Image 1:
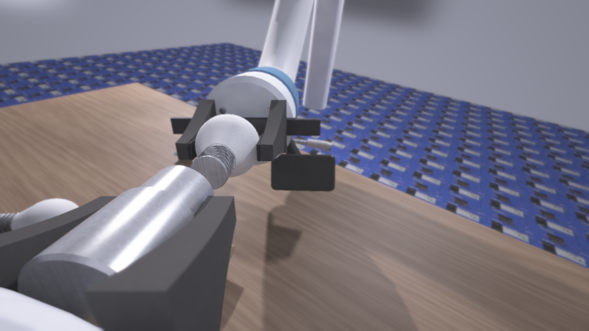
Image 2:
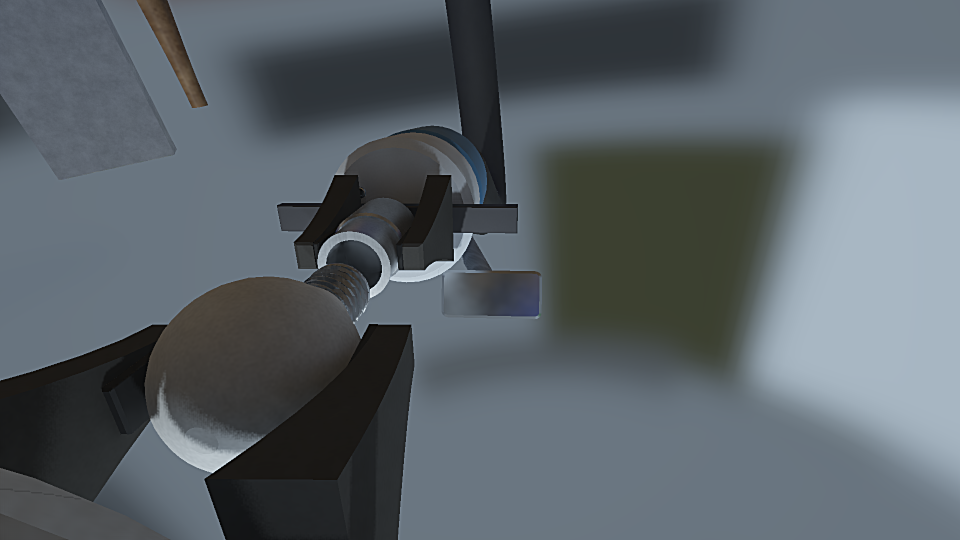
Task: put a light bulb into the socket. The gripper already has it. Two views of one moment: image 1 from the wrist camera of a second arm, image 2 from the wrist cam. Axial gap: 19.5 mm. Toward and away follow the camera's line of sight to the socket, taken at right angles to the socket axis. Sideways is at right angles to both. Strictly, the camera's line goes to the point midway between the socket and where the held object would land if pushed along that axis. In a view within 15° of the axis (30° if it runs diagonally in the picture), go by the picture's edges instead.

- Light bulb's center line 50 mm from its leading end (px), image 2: [227, 412]
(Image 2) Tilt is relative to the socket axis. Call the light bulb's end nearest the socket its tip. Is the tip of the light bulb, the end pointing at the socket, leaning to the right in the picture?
Yes
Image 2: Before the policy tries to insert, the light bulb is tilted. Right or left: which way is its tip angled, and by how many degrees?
Right, 3 degrees
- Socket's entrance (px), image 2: [354, 266]
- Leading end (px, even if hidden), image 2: [341, 290]
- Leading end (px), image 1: [208, 173]
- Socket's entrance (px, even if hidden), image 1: [183, 194]
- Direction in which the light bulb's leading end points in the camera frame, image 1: [0.01, 0.39, -0.92]
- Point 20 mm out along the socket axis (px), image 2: [332, 292]
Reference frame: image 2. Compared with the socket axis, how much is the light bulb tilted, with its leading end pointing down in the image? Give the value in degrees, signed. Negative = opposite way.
0
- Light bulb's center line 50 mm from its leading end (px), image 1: [233, 140]
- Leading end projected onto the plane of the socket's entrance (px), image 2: [361, 265]
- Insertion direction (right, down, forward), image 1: [-0.05, 0.39, -0.92]
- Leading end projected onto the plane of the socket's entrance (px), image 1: [189, 196]
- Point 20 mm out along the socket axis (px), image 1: [203, 172]
